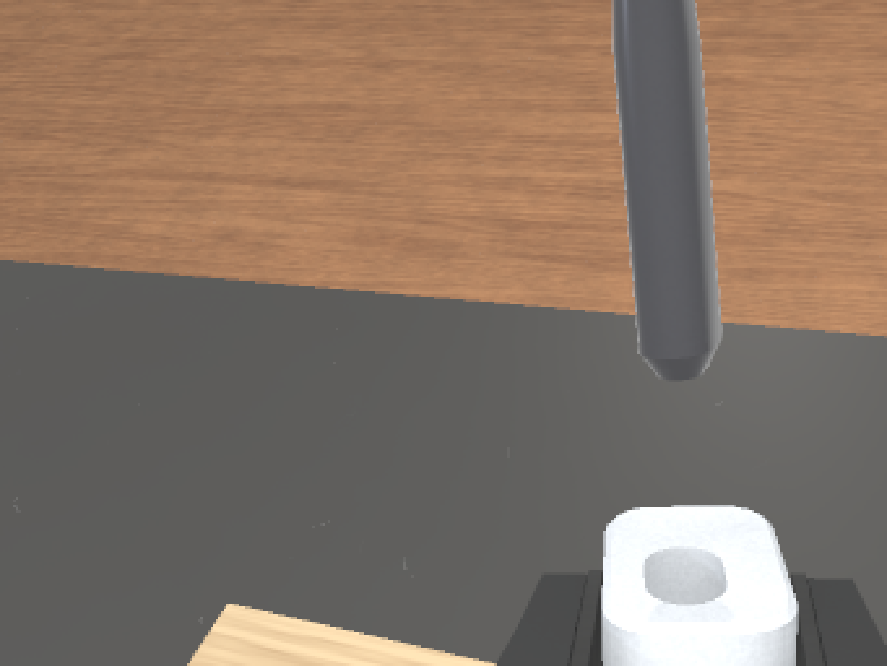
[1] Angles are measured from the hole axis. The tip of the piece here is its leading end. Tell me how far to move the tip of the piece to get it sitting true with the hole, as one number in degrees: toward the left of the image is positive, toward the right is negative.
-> 4°

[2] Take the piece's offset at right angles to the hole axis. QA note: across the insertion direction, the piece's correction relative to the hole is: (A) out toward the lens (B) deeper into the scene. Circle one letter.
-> A
